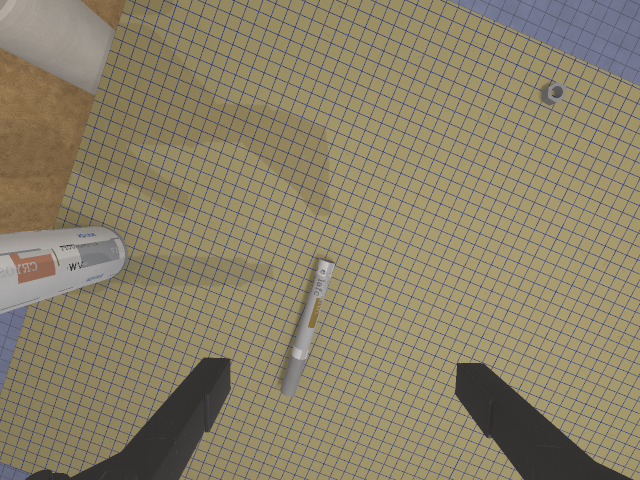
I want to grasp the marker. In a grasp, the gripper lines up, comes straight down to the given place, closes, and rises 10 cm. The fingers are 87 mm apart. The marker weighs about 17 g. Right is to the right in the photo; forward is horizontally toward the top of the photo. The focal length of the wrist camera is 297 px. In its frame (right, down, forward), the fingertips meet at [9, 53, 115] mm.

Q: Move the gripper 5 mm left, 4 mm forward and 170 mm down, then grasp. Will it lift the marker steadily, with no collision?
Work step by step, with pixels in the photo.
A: Open fingertips: [279, 271] and [370, 273]
Their height above the table: 13 mm
Way in: clear.
The fingers overlap it by 3 mm from their tips.
They meet a corner or a slope.
That's too steep for friction to hold.
Answer: No.

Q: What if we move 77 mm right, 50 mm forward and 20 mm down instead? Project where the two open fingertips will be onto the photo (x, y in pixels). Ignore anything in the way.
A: [417, 241] and [617, 245]

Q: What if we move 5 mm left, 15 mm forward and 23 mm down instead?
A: [234, 314] and [424, 318]

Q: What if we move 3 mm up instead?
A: [228, 377] and [458, 382]

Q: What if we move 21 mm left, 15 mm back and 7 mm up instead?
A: [169, 421] and [404, 426]
